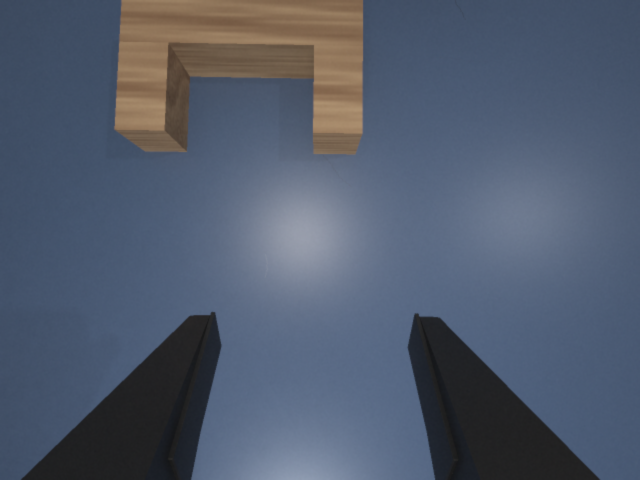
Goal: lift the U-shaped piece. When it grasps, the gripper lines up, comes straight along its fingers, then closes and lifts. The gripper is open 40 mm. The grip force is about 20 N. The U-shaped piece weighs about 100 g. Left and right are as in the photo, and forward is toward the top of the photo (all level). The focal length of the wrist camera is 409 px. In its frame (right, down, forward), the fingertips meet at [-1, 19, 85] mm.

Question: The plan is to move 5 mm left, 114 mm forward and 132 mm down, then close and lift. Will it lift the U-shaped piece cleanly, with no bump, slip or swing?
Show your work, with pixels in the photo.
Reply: Open fingertips: [270, 86] and [343, 87]
Their height above the table: 9 mm
Way in: a finger hits the U-shaped piece at [347, 119].
Answer: No.

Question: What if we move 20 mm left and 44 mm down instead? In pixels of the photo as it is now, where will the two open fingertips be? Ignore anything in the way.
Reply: [186, 310] and [313, 311]

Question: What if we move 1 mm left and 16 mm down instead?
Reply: [228, 320] and [390, 321]
